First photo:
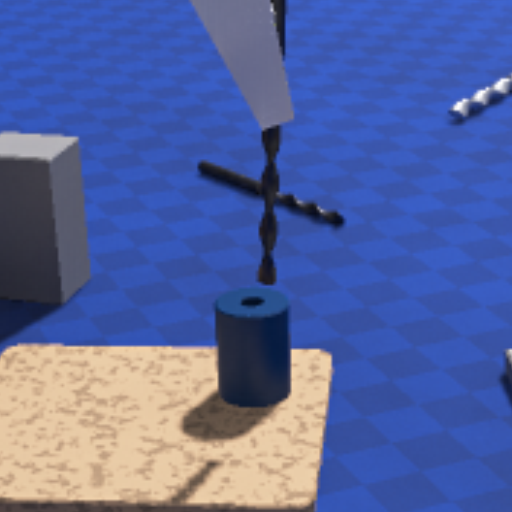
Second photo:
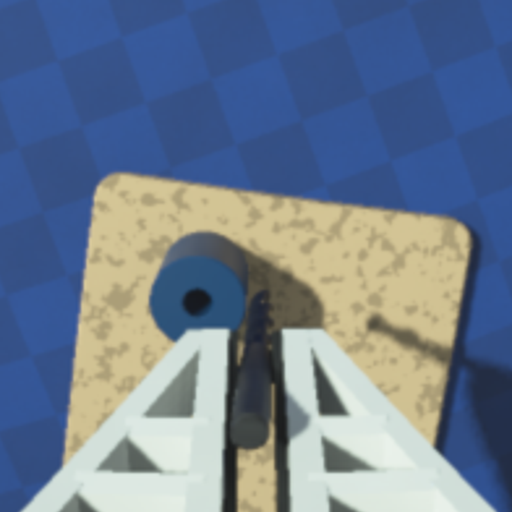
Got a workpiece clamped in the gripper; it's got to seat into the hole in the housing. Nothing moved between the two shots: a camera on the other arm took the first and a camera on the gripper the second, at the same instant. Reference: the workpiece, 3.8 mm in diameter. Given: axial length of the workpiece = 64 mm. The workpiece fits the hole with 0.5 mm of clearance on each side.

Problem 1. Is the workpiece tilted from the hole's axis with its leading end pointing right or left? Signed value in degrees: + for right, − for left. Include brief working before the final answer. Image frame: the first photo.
Leading end at (266, 283)
50 mm back along its center line: (274, 33)
If it were straight, that would be at (258, 34)
The difference has a component of 16.3 px right
At about 5.39 px/mm, that's 16.3 / 5.39 = 3.0 mm
Its back end leans asin(3.0 / 50) = 3° that way, so its leading end points left
=> -3
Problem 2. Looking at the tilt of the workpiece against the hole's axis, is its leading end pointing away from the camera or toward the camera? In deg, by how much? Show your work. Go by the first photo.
If it were straight, the workpiece would be seen about 67° from end-on
It's seen about 68° from end-on
Its back end leans 68 - 67 = 1° away from the camera, so its leading end points toward the camera
=> Toward, 1°
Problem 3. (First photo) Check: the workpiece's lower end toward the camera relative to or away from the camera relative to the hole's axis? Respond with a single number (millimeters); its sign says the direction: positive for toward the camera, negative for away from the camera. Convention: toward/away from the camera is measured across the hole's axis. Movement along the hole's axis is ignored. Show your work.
The first photo: leading end at (266, 283), hole at (251, 301)
The second photo: leading end at (262, 300), hole at (197, 303)
Let g be the gap along the axis, d the offset away from the first photo's camera, and s the offset to the right in the first photo
s ≈ 3.2 mm
In the first photo it looks 3.5 mm out along the axis: 0.91 g + 0.41 d = 3.5
In the second photo it looks 9.4 mm across the axis (right is positive): -0.98 d - 0.21 s = 9.4
Solving: g = 8.5 mm, d = -10.3 mm
=> 10.3
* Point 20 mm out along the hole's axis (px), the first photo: (248, 211)
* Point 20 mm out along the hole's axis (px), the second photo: (188, 339)
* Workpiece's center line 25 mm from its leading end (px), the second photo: (258, 338)
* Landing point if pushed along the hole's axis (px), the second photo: (262, 286)
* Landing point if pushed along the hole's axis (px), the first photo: (267, 321)
